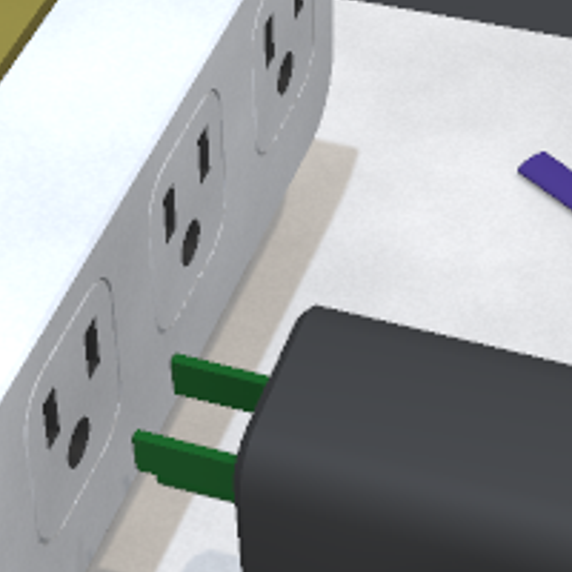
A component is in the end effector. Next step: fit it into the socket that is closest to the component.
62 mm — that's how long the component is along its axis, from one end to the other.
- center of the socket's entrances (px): (75, 411)
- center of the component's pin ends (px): (157, 436)
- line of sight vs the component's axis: 73 deg
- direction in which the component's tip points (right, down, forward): [-0.95, -0.21, 0.25]
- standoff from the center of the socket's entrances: 11.1 mm
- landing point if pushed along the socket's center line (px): (75, 415)
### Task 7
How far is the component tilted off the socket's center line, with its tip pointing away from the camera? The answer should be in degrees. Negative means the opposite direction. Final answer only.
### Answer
0
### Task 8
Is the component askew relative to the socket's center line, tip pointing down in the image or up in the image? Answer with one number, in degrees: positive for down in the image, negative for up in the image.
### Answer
0
